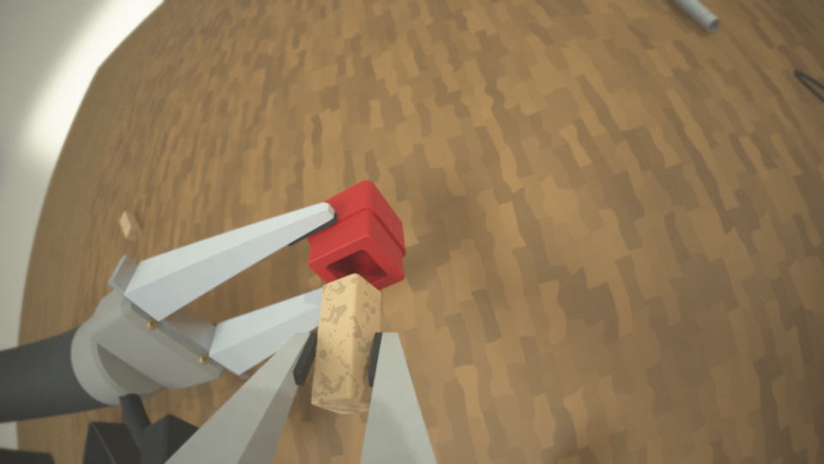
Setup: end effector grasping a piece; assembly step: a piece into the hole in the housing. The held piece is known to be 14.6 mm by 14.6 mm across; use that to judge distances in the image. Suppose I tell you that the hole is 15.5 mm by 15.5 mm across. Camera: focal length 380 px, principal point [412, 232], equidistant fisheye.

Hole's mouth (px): [356, 272]
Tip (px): [352, 289]
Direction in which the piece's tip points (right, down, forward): [-0.03, -0.76, 0.65]
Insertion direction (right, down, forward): [-0.10, -0.65, 0.76]
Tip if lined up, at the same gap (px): [356, 285]
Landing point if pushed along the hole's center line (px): [352, 276]
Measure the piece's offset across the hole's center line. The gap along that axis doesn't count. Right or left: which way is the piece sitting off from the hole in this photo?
left
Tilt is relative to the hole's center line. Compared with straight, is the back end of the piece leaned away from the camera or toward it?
Away from the camera
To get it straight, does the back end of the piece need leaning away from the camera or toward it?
Toward the camera
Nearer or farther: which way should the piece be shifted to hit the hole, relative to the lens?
Nearer
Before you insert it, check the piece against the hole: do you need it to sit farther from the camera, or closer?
Closer
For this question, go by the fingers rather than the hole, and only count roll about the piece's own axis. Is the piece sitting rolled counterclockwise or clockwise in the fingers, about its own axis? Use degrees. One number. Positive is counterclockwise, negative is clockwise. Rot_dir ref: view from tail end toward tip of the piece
+28
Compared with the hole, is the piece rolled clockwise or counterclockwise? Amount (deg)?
Counterclockwise, 3°
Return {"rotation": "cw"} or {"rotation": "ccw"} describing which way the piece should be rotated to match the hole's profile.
{"rotation": "cw"}
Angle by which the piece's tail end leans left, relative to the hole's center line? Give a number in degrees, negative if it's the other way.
+3
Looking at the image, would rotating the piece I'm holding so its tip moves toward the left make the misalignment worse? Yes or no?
No
